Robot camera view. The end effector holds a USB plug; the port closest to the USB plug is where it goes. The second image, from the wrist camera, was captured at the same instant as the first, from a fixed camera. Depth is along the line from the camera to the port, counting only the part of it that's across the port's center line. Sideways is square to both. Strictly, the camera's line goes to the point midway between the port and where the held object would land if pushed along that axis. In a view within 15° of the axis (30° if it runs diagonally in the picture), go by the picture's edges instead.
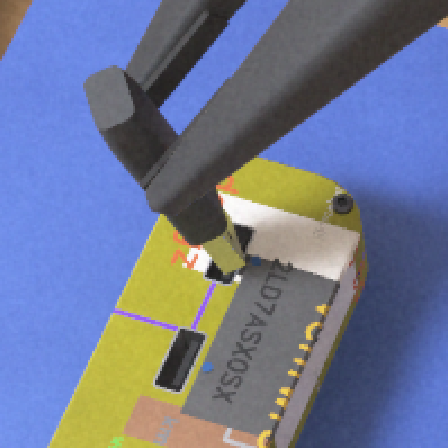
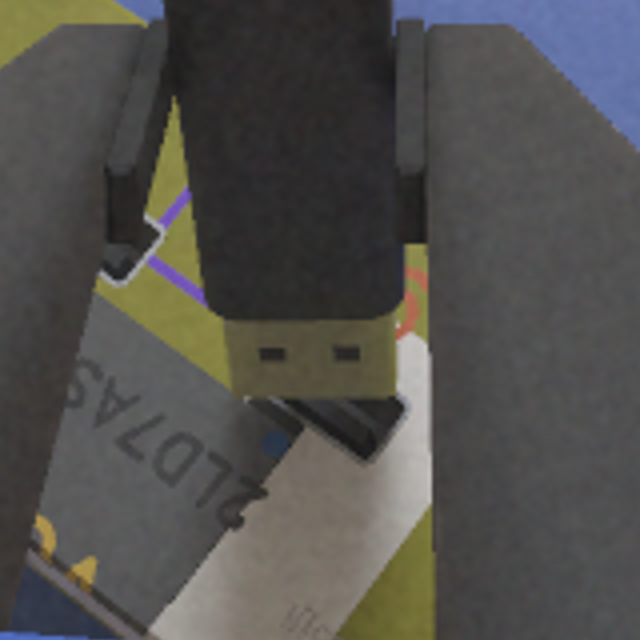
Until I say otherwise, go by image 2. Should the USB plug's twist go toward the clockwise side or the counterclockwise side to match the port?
clockwise
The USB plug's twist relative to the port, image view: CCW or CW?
CCW
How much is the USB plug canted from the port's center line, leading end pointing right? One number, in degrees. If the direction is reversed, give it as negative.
-9.9
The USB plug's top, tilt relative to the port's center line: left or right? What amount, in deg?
9.9 degrees right
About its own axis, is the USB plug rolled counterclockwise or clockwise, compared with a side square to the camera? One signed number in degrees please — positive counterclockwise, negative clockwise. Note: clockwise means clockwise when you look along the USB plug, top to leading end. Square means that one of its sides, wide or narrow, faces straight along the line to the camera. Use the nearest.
-6.4
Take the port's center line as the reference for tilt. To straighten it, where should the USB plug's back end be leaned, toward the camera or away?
It should be leaned toward the camera.
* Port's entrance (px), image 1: (229, 253)
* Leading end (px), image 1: (227, 245)
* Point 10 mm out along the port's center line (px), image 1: (222, 225)
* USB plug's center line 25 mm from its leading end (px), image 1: (171, 175)
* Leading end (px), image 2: (315, 373)
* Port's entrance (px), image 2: (320, 386)
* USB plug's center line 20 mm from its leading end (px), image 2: (299, 204)
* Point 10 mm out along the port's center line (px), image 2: (301, 340)
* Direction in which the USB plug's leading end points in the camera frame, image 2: [0.03, 0.73, 0.68]
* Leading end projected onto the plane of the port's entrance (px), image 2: (320, 386)
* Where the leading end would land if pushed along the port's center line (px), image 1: (229, 253)
